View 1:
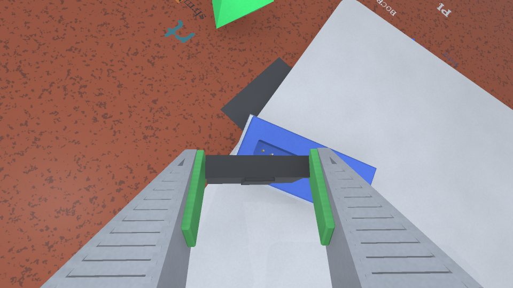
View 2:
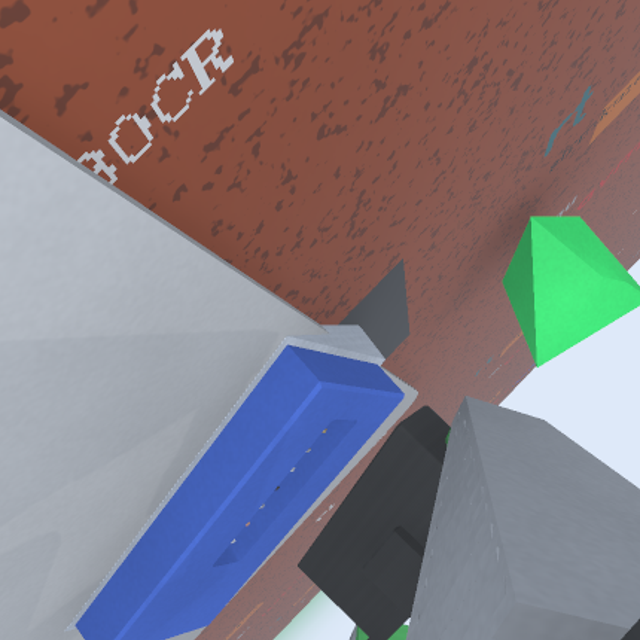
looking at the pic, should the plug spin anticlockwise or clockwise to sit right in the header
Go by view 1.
clockwise

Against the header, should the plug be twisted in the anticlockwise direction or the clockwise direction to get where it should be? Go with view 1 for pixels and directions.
clockwise

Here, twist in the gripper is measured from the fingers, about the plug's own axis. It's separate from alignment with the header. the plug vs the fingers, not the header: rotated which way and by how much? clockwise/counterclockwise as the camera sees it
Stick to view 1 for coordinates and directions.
counterclockwise, 2°

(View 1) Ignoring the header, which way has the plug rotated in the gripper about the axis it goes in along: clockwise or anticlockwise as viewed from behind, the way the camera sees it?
anticlockwise

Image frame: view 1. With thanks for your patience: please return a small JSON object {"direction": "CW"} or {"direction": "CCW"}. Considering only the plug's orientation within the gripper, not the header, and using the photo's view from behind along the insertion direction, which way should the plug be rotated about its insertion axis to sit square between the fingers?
{"direction": "CW"}

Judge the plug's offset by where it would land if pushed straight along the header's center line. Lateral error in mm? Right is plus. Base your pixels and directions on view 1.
-19 mm

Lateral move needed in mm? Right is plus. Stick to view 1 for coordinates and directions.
19 mm

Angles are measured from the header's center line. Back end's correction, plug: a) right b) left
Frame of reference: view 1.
b

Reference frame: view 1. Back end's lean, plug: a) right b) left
a

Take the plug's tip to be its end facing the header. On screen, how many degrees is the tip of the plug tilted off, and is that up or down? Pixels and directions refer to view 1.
11°, down

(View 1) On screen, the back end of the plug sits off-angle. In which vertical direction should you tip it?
Down

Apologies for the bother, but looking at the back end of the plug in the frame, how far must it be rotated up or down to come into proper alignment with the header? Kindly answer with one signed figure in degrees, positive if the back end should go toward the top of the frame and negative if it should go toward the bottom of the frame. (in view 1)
-11°

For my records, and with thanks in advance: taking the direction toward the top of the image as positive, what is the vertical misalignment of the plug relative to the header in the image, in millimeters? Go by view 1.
-5 mm

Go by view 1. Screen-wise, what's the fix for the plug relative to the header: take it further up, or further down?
Take it further up on the screen.
